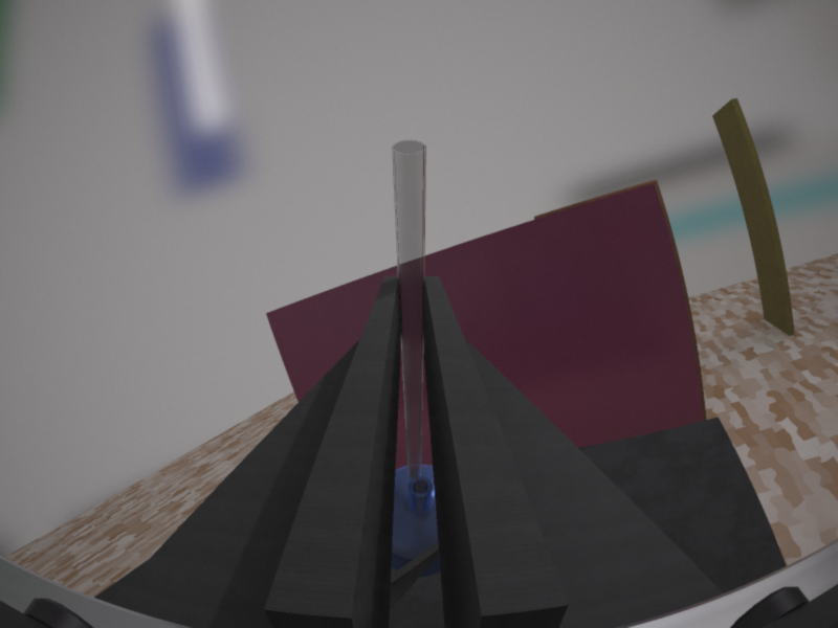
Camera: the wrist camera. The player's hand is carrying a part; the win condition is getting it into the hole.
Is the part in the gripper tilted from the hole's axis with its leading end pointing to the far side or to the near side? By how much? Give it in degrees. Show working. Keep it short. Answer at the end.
Leading end at (414, 473)
50 mm back along its center line: (413, 431)
If it were straight, that would be at (414, 426)
The difference has a component of 4.4 px to the near side
At about 2.23 px/mm, that's 4.4 / 2.23 = 2.0 mm
Its back end leans asin(2.0 / 50) = 2° that way, so its leading end points to the far side
So: Far side, 2 degrees
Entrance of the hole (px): (420, 486)
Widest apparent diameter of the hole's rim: 15 px
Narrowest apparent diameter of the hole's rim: 14 px
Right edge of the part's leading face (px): (421, 473)
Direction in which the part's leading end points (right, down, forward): [0.01, 0.66, 0.75]
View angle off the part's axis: 20 degrees
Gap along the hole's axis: 10.8 mm
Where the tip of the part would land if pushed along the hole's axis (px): (414, 481)
